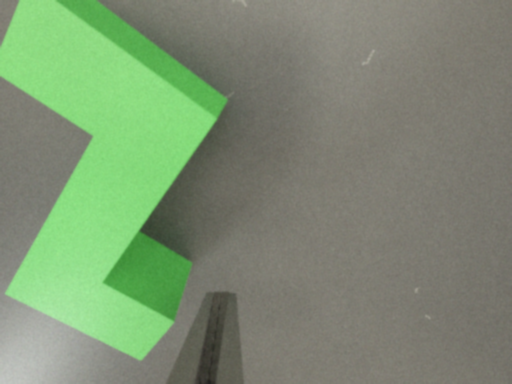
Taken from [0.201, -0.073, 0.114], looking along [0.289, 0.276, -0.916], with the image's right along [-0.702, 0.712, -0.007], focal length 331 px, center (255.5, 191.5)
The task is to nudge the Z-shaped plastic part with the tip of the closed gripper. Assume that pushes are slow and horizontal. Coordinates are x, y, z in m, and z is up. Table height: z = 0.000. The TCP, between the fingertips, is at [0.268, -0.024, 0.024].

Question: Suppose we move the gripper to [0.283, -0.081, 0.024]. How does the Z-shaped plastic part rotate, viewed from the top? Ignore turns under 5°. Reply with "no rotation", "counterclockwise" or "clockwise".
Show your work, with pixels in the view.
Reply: The push goes from [222, 303] to [53, 230].
In the view, it goes mostly left.
The center of mass is at [120, 193]. Projected to the push's height, it's at [110, 204].
The push's line passes below the center of mass.
Pushing left, below the center of mass, turns it clockwise.
Answer: clockwise
